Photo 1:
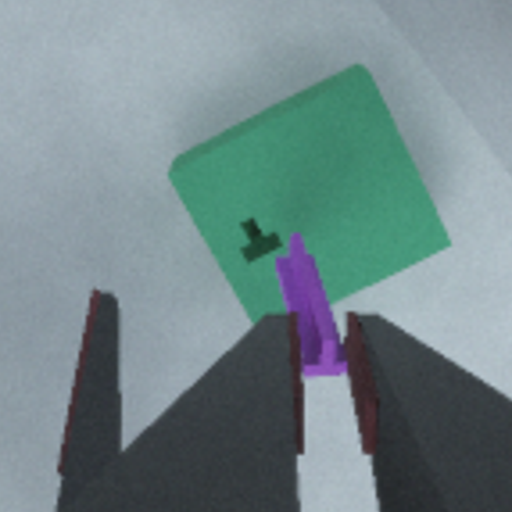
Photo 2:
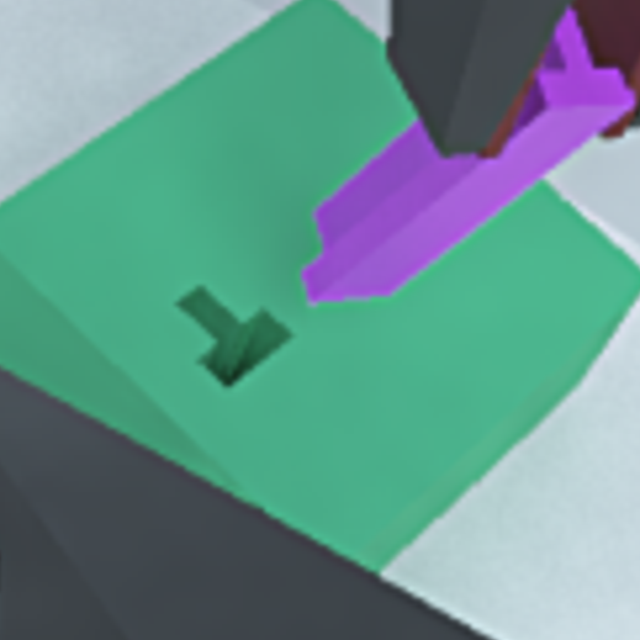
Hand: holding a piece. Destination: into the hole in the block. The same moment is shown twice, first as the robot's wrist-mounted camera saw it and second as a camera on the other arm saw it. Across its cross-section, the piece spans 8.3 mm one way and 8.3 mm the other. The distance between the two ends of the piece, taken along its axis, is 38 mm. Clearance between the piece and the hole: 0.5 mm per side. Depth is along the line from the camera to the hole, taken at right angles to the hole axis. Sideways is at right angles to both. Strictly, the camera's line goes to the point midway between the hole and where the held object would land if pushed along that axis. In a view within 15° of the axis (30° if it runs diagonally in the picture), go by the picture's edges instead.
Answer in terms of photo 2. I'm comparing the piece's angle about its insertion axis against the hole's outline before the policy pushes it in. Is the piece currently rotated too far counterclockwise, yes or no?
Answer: No.

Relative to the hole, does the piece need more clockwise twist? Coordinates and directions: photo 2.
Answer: No.

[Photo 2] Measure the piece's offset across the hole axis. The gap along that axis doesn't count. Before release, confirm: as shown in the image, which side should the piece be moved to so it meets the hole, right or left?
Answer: Left

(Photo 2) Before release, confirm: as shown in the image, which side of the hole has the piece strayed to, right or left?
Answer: Right

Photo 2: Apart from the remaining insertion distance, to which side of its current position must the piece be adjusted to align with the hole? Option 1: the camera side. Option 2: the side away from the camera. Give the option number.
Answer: 1

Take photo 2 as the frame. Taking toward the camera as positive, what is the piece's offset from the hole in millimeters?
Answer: -5.4 mm

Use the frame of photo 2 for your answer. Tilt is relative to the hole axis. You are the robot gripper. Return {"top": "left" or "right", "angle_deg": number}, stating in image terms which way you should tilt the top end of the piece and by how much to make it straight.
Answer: {"top": "left", "angle_deg": 14}

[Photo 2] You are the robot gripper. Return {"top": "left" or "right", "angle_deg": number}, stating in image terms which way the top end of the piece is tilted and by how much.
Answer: {"top": "right", "angle_deg": 14}

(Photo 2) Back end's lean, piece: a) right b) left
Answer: a

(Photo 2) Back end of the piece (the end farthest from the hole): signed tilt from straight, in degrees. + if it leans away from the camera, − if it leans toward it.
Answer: -6°
